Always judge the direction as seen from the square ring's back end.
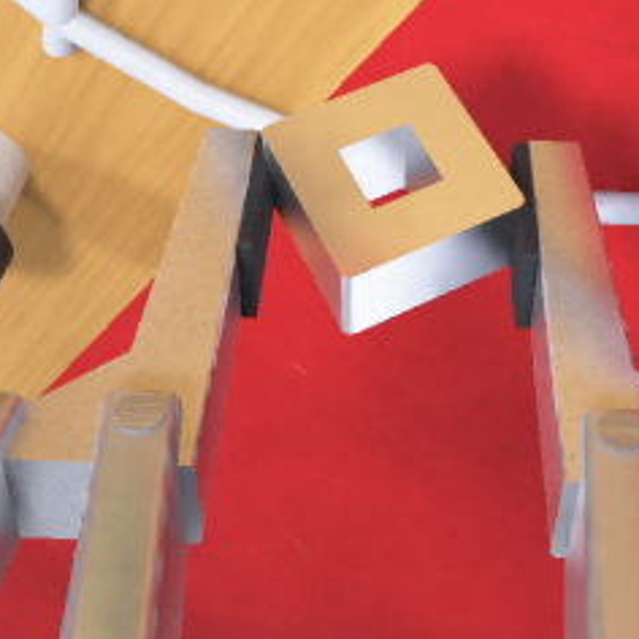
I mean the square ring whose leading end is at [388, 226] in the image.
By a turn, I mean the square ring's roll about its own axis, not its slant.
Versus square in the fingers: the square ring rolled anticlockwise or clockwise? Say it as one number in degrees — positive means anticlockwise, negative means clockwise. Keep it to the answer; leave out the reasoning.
29
